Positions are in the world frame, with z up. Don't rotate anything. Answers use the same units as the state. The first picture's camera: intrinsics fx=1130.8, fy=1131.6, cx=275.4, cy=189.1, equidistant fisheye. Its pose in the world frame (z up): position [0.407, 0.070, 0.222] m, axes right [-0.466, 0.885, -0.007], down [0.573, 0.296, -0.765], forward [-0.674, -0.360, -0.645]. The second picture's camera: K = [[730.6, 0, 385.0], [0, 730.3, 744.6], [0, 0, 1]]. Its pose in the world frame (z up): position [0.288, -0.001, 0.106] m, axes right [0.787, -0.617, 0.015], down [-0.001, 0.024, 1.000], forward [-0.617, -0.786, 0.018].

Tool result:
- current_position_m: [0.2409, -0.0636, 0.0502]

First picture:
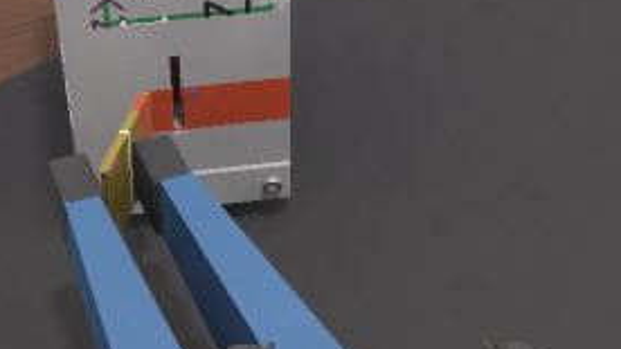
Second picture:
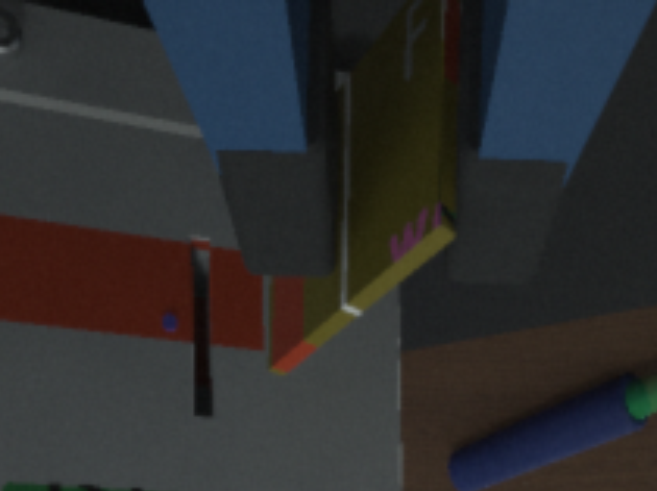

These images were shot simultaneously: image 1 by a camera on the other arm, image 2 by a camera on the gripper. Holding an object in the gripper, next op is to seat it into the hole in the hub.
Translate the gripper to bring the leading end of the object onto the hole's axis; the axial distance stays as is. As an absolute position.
[0.2356, -0.0566, 0.0496]
